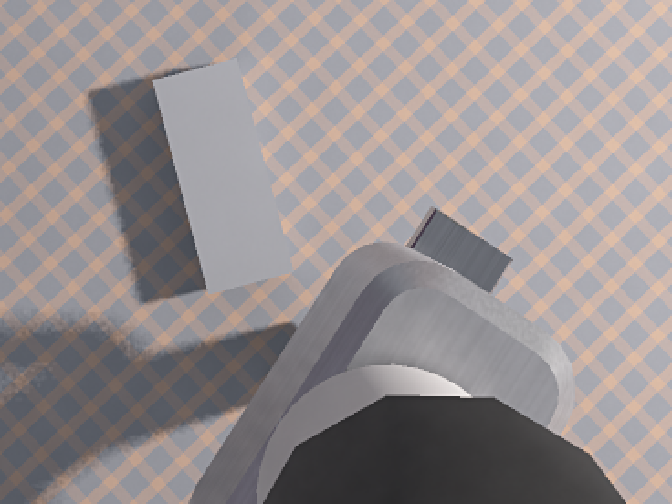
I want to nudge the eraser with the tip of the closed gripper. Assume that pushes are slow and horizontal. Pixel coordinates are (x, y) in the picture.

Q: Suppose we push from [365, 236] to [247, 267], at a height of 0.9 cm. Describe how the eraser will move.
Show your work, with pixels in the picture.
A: In the picture, it goes mostly left.
The center of mass is at [222, 174].
The push's line passes below the center of mass.
Pushing left, below the center of mass, turns it clockwise.
Answer: It slides, and turns clockwise by about 25° (seen from above).
